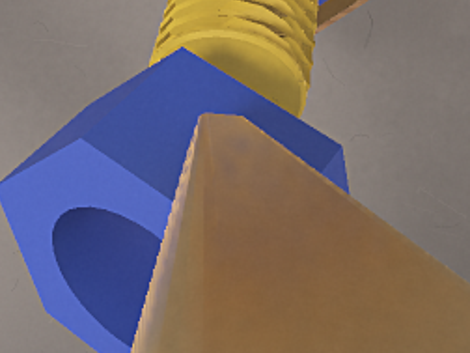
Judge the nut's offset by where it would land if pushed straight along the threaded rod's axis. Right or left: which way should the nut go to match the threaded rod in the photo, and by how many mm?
Left, 1.9 mm

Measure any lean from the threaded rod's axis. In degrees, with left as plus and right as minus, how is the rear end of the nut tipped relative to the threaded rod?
+23°

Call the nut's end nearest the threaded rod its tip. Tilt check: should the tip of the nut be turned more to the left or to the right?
left

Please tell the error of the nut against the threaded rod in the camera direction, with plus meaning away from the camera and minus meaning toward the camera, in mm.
+3.1 mm

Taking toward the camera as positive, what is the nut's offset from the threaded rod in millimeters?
-3.1 mm

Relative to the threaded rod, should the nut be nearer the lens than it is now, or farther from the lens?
Nearer

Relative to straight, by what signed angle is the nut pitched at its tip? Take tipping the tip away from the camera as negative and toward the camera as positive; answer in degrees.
-4°
